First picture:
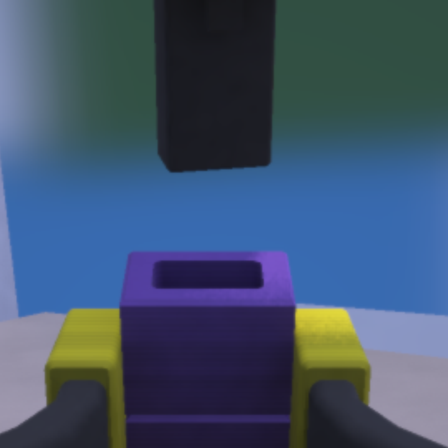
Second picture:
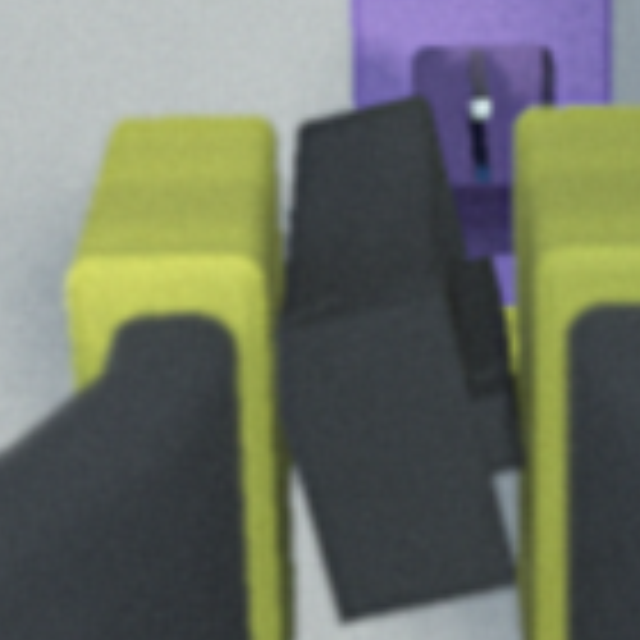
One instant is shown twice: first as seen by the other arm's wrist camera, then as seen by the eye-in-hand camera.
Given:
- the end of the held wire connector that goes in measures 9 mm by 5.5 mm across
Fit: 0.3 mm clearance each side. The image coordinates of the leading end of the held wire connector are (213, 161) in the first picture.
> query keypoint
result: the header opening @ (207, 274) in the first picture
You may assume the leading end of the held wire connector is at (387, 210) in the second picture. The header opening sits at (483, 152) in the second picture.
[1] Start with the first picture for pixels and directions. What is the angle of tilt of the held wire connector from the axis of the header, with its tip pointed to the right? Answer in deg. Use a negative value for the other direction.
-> 0

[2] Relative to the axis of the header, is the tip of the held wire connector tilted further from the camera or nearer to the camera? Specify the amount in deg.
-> 0°

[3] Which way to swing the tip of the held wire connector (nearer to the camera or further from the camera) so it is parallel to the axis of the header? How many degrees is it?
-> 0°

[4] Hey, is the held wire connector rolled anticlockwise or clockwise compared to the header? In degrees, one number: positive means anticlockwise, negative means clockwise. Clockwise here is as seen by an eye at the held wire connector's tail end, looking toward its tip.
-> 12

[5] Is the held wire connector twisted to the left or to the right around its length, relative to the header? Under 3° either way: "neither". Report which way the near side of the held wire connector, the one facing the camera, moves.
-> right

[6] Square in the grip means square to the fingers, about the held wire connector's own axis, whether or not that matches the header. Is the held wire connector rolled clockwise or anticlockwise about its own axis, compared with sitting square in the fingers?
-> anticlockwise

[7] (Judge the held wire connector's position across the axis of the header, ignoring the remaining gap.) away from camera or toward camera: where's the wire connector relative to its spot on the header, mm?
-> away from camera, 4.2 mm

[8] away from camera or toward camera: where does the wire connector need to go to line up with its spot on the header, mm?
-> toward camera, 4.2 mm
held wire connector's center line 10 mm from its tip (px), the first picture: (213, 39)
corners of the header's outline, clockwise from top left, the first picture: (154, 260), (261, 260), (264, 288), (150, 288)
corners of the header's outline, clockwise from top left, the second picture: (410, 45), (554, 42), (554, 255), (414, 258)
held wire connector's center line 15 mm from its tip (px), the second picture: (388, 349)
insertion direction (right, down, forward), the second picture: [-0.02, -0.39, 0.92]
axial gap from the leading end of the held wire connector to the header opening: 8.8 mm
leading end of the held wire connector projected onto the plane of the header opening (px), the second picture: (386, 143)
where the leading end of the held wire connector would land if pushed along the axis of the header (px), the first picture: (213, 255)
